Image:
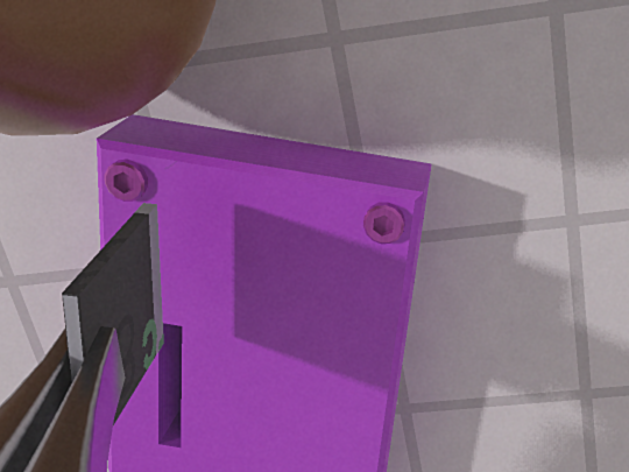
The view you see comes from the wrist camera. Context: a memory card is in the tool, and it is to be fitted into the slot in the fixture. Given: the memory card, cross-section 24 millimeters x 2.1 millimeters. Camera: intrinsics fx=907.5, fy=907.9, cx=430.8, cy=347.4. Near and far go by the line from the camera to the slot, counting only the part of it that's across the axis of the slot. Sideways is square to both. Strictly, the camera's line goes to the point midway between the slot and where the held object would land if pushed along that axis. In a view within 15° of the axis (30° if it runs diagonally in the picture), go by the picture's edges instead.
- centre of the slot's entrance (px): (169, 387)
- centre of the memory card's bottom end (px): (154, 275)
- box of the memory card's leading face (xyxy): [143, 202, 164, 342]
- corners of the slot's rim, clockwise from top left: (158, 322), (182, 326), (180, 447), (158, 444)
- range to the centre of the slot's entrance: 17.2 cm
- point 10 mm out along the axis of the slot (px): (150, 417)
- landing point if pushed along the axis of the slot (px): (175, 250)
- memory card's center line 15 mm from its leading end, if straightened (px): (117, 317)
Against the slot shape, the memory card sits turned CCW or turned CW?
CCW
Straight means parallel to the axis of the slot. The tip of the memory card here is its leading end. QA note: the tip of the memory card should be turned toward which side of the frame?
Right
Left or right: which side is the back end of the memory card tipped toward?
Right
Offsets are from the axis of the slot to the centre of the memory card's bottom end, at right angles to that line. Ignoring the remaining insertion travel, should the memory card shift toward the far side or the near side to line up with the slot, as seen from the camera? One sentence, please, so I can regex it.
It should shift toward the far side.
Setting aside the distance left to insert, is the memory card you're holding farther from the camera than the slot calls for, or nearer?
Nearer
